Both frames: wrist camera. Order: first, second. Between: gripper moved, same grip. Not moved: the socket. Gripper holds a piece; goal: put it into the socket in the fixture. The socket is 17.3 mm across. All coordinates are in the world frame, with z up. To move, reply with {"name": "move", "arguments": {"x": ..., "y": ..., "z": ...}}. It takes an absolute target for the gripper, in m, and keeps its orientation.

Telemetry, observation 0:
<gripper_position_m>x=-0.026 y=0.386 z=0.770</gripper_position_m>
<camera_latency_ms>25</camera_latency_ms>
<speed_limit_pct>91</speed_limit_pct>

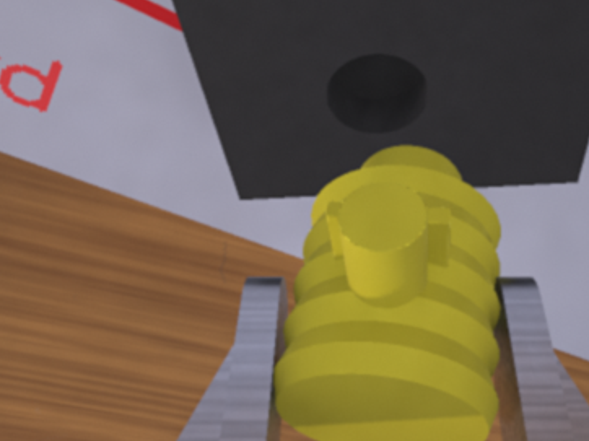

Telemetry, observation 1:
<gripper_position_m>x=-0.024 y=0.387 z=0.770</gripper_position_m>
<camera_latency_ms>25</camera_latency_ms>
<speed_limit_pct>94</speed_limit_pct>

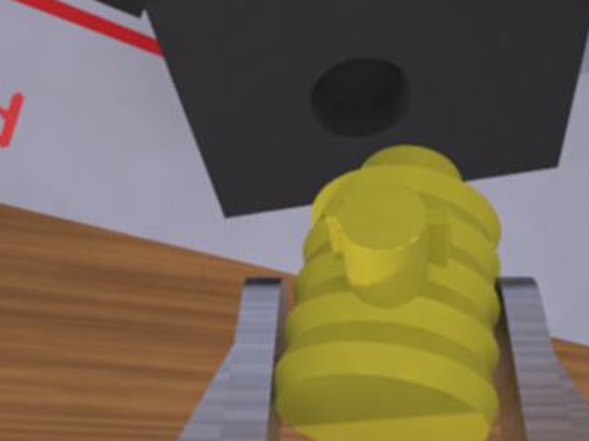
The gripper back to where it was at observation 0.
{"name": "move", "arguments": {"x": -0.026, "y": 0.386, "z": 0.770}}

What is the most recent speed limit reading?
94%

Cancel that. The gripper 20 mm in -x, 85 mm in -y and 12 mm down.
{"name": "move", "arguments": {"x": -0.044, "y": 0.302, "z": 0.758}}
